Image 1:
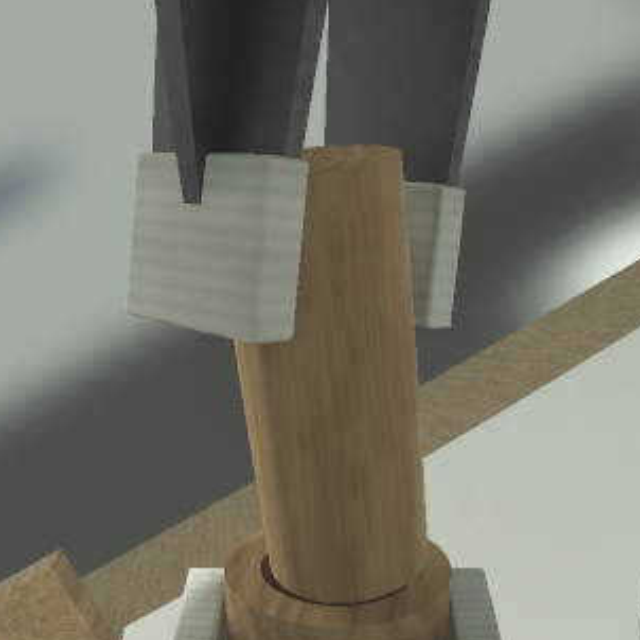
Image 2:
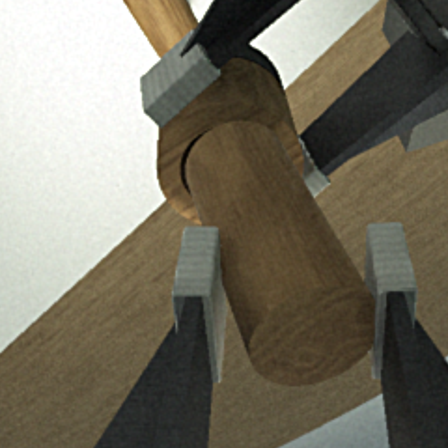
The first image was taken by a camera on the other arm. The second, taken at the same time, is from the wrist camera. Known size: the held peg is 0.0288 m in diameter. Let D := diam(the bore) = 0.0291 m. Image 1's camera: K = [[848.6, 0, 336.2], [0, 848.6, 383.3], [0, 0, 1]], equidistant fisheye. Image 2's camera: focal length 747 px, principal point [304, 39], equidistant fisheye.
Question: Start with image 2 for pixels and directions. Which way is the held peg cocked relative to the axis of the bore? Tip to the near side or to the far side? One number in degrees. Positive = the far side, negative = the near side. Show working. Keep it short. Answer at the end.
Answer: If it were straight, the held peg would be seen about 32° from end-on
It's seen about 34° from end-on
Its rear end leans 34 - 32 = 2° to the far side, so its tip points to the near side
Answer: -2

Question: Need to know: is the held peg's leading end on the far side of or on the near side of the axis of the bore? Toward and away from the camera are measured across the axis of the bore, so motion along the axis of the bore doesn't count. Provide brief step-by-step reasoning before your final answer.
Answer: Image 2: tip at [235, 166], bore at [230, 169]
Image 1: tip at [348, 553], bore at [337, 565]
Let g be the gap along the axis, d the offset away from image 2's camera, and s the offset to the right in image 2
s ≈ 1.7 mm
In image 2 it looks -0.7 mm out along the axis: 0.53 g + 0.85 d - 0.01 s = -0.7
In image 1 it looks 2.2 mm out along the axis: 0.88 g + 0.28 d - 0.4 s = 2.2
Solving: g = 4.4 mm, d = -3.5 mm
Answer: near side

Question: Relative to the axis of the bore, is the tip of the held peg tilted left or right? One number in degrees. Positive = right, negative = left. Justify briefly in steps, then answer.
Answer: Tip at [235, 166]
50 mm back along its center line: [287, 277]
If it were straight, that would be at [252, 280]
The difference has a component of 35.8 px right
At about 4.45 px/mm, that's 35.8 / 4.45 = 8.0 mm
Its rear end leans asin(8.0 / 50) = 9° that way, so its tip points left
Answer: -9
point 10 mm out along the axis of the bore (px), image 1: [338, 517]
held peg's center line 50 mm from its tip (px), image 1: [319, 289]
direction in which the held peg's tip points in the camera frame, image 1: [0.10, 0.91, 0.40]
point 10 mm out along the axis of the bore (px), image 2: [232, 188]
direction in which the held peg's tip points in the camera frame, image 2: [-0.31, -0.36, 0.88]
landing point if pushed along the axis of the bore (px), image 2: [234, 158]
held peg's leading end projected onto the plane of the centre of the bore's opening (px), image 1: [348, 574]
